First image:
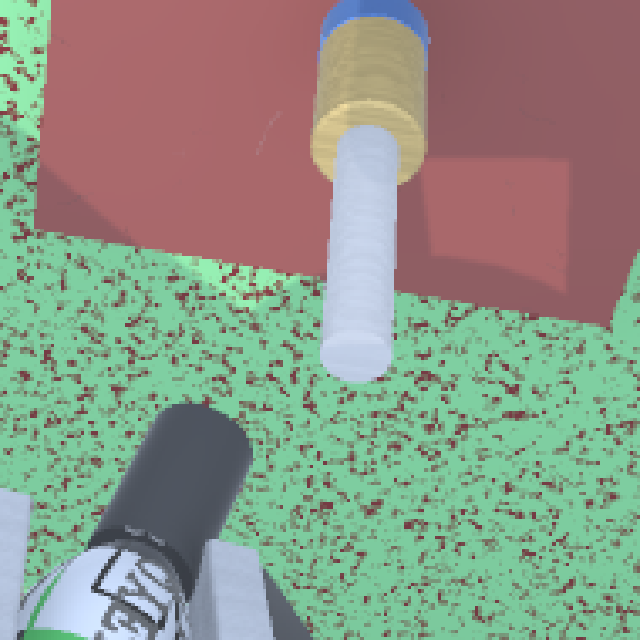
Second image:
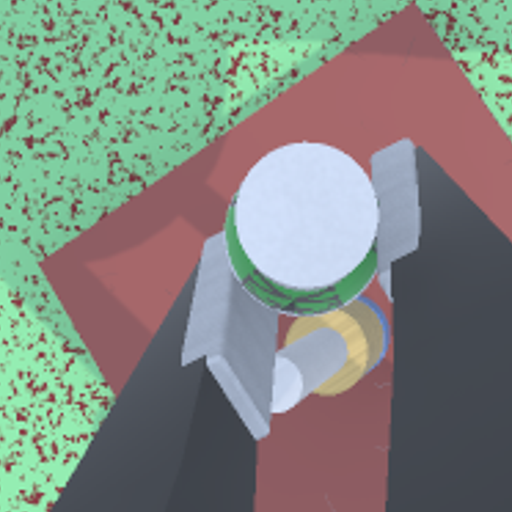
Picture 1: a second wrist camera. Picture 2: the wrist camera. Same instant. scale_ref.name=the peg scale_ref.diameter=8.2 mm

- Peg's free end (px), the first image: [355, 356]
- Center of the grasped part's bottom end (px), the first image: [202, 443]
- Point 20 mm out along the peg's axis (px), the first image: [348, 485]
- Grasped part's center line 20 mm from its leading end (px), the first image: [143, 560]
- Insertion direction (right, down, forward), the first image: [0.14, -0.63, 0.76]
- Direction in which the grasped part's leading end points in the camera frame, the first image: [0.35, -0.55, 0.75]
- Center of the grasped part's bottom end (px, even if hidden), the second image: [304, 248]
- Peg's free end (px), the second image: [275, 384]
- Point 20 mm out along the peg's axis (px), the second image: [243, 405]
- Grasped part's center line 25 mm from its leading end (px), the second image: [304, 239]
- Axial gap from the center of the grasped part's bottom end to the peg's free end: 4.5 mm
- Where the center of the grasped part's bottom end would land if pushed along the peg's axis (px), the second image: [310, 247]
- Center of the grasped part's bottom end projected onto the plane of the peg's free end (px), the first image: [206, 416]
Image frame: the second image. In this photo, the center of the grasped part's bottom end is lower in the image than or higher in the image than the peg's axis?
Higher
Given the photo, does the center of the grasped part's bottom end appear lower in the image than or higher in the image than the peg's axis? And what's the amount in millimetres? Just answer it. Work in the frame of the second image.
20.3 mm higher
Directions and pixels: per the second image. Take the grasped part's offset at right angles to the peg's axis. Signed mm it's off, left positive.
-5.2 mm
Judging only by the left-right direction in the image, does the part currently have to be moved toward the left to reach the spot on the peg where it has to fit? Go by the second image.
Yes
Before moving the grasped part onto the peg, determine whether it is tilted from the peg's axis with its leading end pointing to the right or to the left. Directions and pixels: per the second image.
Left
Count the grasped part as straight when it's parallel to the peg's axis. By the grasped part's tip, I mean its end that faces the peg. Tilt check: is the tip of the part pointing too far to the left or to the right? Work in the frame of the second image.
left
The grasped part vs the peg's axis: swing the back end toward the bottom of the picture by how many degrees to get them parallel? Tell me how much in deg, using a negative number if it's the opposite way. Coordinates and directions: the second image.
5.6
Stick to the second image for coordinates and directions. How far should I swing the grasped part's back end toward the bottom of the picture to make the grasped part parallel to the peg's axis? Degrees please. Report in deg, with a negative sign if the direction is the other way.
5.6
